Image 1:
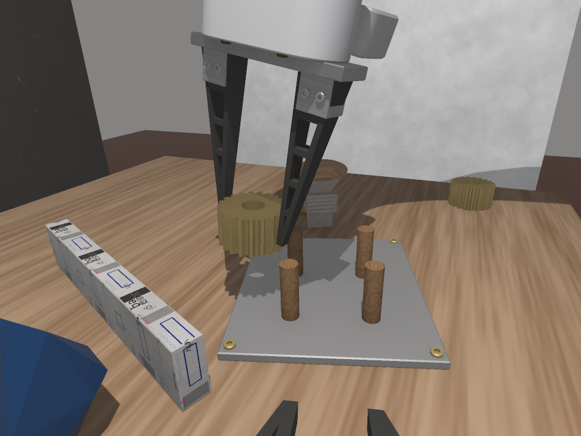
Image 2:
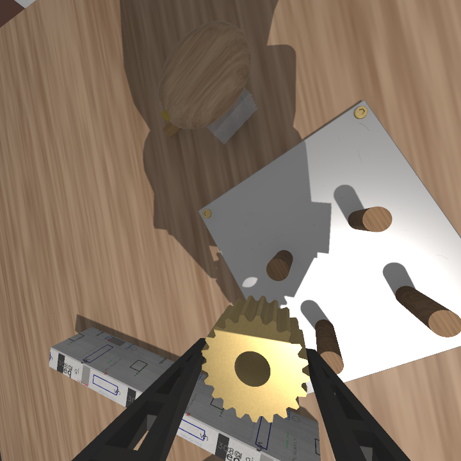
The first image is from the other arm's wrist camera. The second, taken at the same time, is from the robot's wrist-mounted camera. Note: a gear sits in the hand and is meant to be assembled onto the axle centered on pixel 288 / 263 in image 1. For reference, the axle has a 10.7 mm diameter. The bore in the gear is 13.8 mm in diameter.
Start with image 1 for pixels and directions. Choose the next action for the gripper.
Swing the gear's rear end 3.8 degrees to the left and 3.6 degrees away from the viewer, pivoting on its leading end. Shift the gear 20.0 mm to the right and 26.2 mm toward the viewer. Then slide it straight on.
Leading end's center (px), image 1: (253,239)
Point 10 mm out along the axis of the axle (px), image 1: (288,247)
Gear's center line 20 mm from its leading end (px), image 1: (253,209)
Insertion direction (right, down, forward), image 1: [0.02, 0.92, 0.40]
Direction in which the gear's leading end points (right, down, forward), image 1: [-0.05, 0.89, 0.45]
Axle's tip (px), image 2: (330,363)
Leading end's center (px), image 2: (258,338)
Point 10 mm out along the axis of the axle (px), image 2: (333,377)
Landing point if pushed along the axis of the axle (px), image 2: (259,335)
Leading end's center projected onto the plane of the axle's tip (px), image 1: (253,244)

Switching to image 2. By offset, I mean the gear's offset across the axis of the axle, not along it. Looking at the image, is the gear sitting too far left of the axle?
Yes

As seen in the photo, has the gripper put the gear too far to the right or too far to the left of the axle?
It has put it too far to the left.
